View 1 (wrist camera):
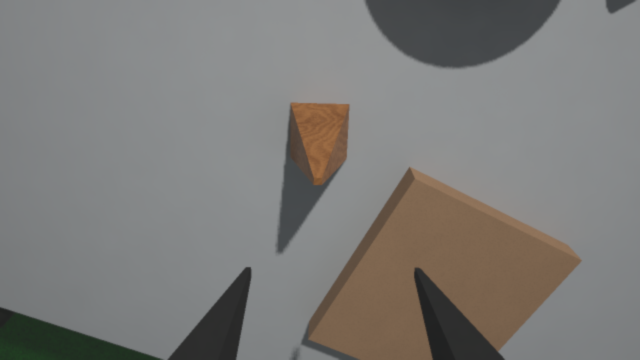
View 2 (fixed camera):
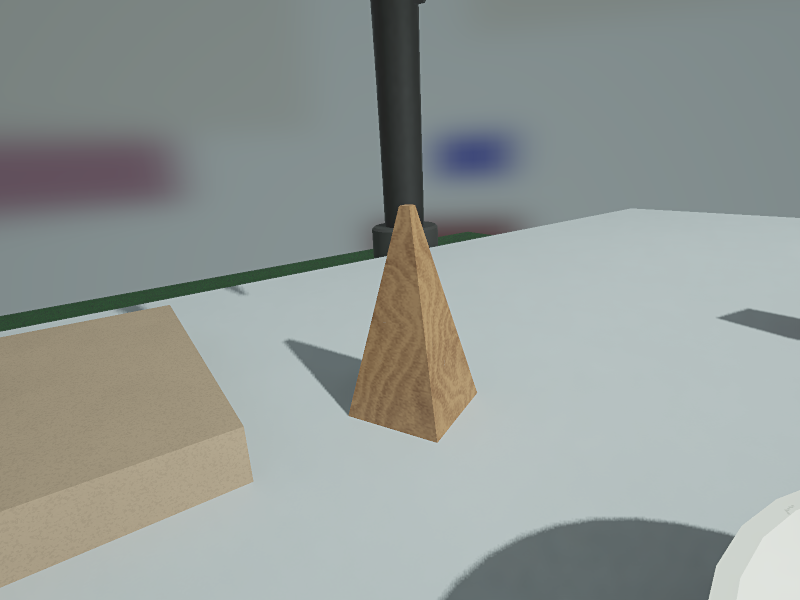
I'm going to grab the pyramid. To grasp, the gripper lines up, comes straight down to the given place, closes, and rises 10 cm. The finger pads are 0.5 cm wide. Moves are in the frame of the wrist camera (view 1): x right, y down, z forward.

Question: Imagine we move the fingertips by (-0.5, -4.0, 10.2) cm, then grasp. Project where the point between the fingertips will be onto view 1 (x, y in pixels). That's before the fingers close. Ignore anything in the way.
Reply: (320, 175)

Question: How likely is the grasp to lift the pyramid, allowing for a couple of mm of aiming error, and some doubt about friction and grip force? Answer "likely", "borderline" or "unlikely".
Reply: borderline
